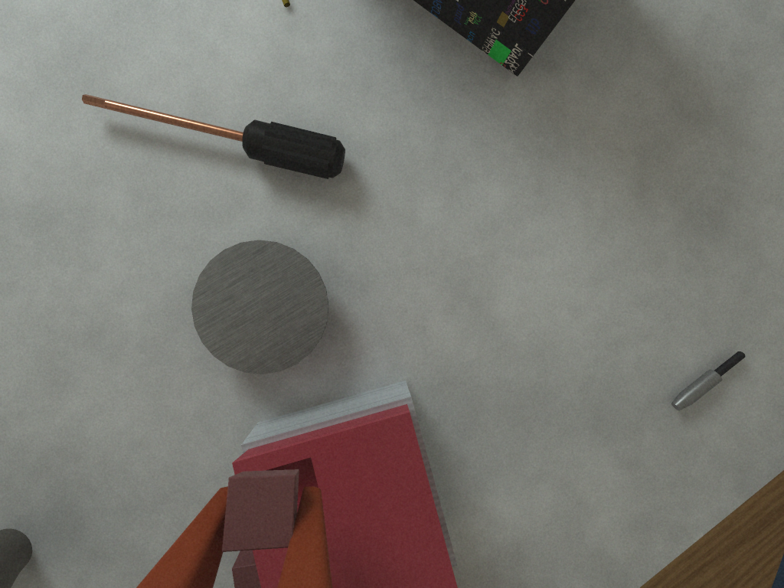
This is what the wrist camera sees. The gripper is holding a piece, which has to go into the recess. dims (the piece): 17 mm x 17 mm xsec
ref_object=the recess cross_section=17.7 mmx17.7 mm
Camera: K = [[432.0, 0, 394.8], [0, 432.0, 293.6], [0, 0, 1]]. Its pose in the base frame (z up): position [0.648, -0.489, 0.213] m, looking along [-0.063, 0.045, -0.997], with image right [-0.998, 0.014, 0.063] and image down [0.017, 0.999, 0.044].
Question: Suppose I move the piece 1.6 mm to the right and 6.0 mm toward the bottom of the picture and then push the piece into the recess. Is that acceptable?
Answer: No. Swing the piece's back end 9 deg to the left and 13 deg toward the bottom of the picture, pivoting on its tip. Roll it 15 deg anticlockwise, as seen from its back end. Then make that move, and guide it straight in.
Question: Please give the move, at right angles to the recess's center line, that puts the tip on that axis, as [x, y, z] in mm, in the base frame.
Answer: [-1.4, 6.0, 0.9]
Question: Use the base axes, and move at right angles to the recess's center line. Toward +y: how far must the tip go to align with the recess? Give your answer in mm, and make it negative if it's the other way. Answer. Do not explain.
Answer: 6.0
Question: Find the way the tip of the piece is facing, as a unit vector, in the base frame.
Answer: [0.12, 0.36, -0.92]
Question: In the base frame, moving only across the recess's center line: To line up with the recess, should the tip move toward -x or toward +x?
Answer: -x
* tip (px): (269, 499)
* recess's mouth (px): (293, 487)
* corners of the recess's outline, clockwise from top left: (265, 470), (310, 457), (322, 503), (276, 517)
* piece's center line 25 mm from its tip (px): (260, 511)
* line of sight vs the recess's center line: 21 deg
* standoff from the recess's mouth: 29.1 mm
